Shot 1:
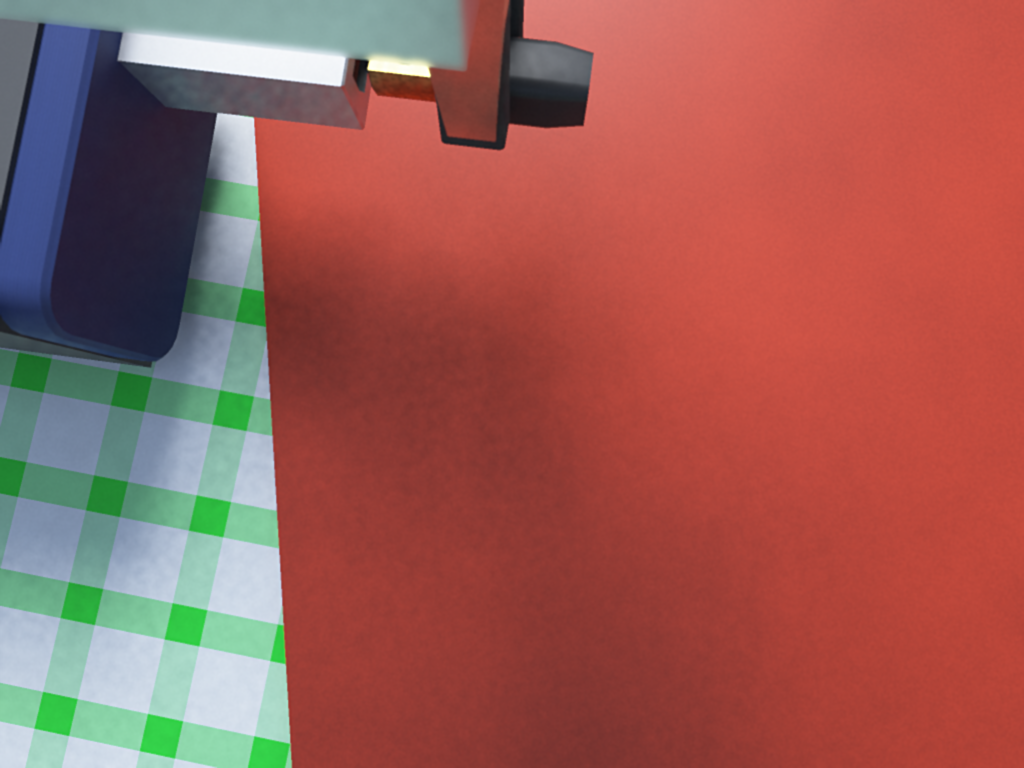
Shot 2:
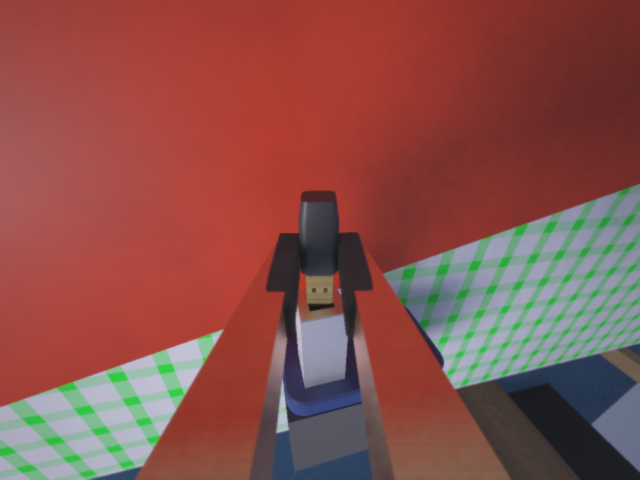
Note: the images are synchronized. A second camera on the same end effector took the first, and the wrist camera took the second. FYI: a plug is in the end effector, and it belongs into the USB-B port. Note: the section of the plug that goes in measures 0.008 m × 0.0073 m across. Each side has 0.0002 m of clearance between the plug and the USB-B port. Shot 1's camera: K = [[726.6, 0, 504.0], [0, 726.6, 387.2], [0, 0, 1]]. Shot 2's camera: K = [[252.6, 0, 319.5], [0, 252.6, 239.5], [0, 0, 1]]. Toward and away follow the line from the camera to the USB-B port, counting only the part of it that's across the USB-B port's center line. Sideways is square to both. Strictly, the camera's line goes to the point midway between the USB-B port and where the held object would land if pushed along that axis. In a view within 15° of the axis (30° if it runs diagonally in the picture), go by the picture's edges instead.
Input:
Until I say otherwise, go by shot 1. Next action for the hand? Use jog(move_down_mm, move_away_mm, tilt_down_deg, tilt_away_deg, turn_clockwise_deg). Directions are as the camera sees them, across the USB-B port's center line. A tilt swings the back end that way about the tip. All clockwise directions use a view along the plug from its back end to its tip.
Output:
jog(0.0, -0.1, 0, 0, -13)
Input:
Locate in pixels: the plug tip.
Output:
(375, 65)
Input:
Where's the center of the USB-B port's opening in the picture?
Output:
(362, 63)
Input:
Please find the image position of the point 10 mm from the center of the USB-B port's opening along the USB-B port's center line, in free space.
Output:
(423, 70)
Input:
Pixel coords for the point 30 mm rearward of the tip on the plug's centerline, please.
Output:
(559, 86)
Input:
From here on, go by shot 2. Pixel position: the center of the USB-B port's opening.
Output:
(319, 301)
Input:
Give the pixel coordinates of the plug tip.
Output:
(319, 295)
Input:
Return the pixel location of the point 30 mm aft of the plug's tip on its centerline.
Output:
(318, 212)
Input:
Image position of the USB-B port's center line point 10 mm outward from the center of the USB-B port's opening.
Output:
(319, 277)
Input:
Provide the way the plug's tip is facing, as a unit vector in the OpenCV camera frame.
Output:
[0.01, 0.86, 0.50]
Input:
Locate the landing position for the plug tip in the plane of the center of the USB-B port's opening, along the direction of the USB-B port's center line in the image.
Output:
(319, 300)
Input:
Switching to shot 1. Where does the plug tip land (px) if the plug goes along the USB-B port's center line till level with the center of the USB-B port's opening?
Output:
(362, 64)
